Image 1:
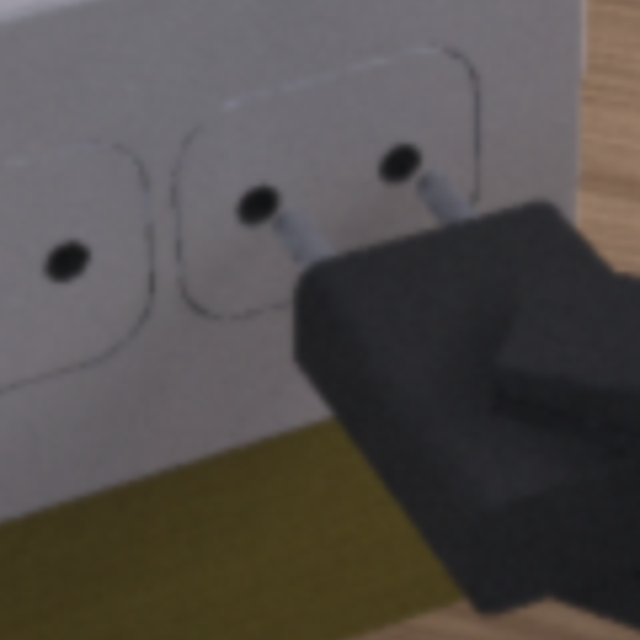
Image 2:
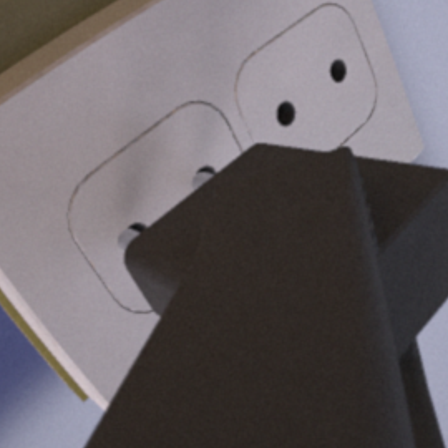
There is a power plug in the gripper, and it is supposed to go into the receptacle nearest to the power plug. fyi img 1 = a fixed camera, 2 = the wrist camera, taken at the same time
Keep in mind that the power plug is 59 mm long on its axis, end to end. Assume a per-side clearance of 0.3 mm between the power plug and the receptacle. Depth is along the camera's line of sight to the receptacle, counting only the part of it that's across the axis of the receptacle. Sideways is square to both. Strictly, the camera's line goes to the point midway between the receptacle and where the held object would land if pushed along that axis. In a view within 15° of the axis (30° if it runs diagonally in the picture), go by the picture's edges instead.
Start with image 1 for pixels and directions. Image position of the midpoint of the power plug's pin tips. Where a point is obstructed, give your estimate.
[358, 202]

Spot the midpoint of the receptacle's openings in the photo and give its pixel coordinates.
[329, 184]

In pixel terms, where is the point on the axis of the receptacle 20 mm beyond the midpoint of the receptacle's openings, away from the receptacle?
[407, 281]

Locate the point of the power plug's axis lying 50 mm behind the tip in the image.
[574, 465]

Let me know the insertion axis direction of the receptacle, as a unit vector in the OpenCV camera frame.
[-0.34, -0.39, 0.85]

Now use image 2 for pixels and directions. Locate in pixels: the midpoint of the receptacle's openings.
[172, 207]

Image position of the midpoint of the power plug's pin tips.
[163, 210]

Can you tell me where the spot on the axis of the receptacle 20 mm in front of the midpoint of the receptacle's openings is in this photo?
[231, 226]

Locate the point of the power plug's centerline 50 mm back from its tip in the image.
[353, 272]

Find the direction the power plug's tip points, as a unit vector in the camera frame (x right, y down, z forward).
[-0.65, -0.09, 0.75]

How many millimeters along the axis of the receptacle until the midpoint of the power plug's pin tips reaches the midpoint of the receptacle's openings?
2.3 mm

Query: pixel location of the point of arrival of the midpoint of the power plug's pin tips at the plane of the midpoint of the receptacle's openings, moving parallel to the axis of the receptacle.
[158, 208]

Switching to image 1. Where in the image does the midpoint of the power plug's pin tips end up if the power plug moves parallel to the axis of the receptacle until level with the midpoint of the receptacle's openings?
[350, 191]

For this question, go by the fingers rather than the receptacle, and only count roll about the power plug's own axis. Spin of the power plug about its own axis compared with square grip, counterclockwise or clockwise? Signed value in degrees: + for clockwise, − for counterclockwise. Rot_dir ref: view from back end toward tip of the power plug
0

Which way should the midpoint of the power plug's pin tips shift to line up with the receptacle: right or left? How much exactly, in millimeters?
Left, 1.4 mm

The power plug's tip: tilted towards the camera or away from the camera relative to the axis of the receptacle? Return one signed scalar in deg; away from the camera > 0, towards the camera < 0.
0

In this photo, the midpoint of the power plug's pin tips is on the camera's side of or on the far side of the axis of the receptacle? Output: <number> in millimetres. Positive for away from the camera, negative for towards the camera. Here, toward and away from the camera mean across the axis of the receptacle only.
3.0

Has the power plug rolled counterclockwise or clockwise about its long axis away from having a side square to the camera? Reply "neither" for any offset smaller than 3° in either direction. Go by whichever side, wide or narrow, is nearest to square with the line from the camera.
Clockwise
